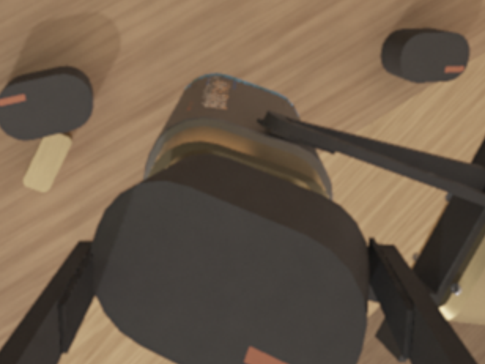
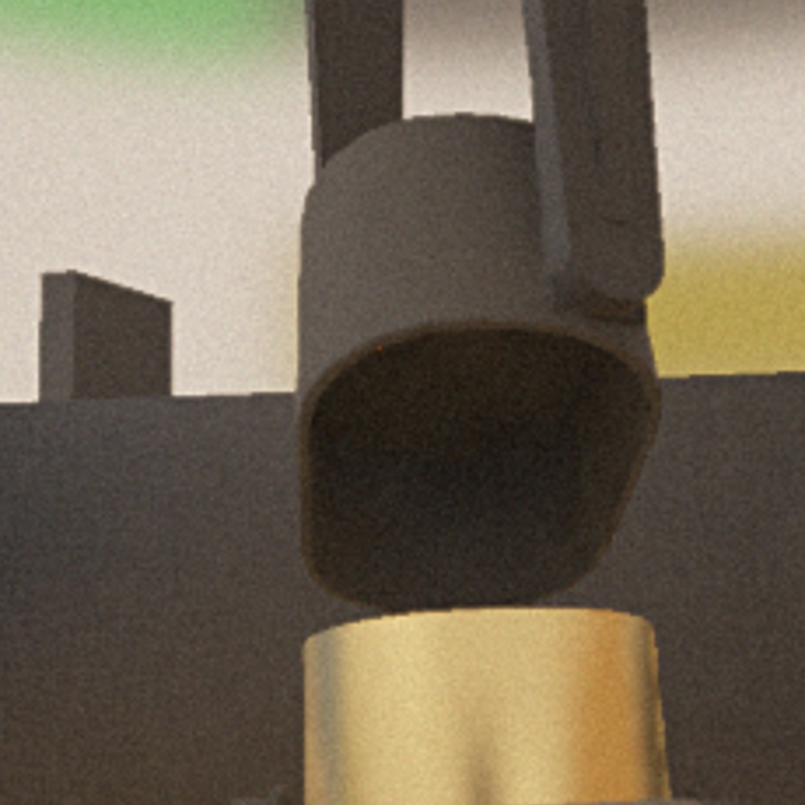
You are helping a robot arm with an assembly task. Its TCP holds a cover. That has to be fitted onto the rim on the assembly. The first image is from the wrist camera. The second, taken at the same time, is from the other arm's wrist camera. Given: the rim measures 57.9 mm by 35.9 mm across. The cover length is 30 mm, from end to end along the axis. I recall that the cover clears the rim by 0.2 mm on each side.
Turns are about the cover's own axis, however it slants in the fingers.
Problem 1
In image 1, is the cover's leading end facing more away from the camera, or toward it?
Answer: away
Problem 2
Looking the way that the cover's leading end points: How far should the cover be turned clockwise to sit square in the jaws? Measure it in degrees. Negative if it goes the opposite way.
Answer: -17
